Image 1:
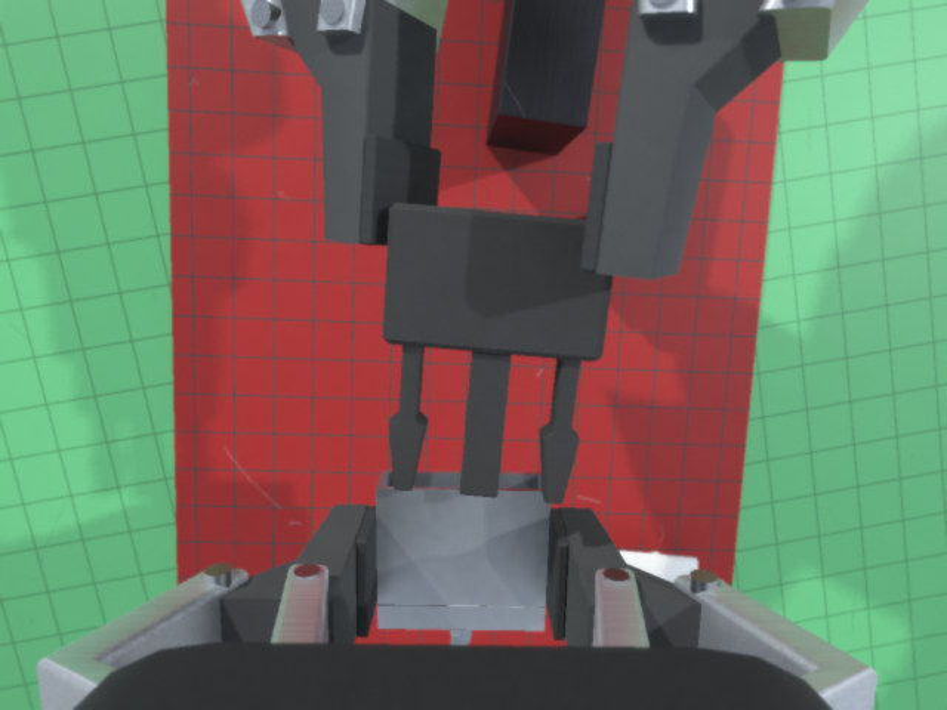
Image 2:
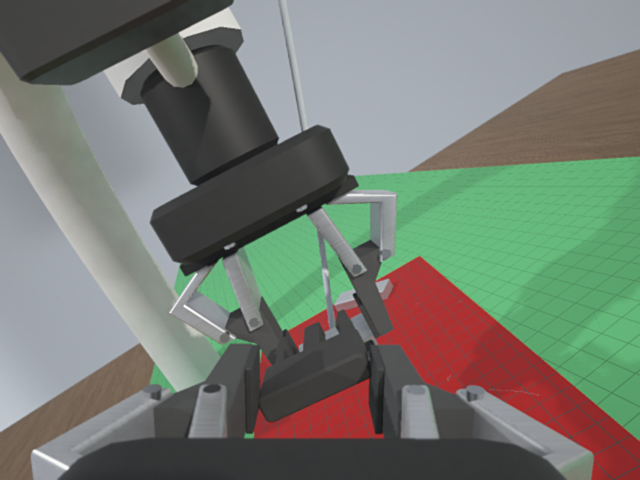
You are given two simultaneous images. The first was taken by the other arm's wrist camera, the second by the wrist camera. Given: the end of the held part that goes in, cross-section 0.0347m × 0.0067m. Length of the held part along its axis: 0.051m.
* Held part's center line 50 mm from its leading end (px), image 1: (504, 218)
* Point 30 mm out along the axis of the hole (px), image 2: (350, 394)
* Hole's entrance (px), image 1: (463, 480)
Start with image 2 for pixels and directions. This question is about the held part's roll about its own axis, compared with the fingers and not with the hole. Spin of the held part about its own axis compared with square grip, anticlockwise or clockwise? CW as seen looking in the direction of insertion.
Anticlockwise
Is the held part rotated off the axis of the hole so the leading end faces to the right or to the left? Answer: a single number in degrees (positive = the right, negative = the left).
+4
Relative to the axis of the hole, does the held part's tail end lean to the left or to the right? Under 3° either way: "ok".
Left
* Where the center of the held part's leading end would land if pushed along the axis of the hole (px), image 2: (313, 324)
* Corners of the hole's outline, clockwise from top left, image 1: (386, 472), (541, 474), (544, 488), (382, 486)
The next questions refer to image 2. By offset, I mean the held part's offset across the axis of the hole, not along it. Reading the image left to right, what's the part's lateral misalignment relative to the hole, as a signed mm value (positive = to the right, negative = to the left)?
-9 mm
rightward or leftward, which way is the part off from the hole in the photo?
leftward
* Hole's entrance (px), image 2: (341, 363)
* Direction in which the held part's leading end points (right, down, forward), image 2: [-0.01, -0.17, 0.99]
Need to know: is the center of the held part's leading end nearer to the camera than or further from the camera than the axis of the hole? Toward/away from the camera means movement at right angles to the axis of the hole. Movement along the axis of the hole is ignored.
Nearer
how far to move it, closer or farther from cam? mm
farther, 21 mm
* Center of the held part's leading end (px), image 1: (478, 489)
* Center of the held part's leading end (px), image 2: (314, 330)
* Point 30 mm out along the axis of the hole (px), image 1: (465, 350)
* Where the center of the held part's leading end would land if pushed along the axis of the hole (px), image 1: (477, 529)
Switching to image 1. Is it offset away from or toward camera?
Toward
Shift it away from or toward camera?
Away
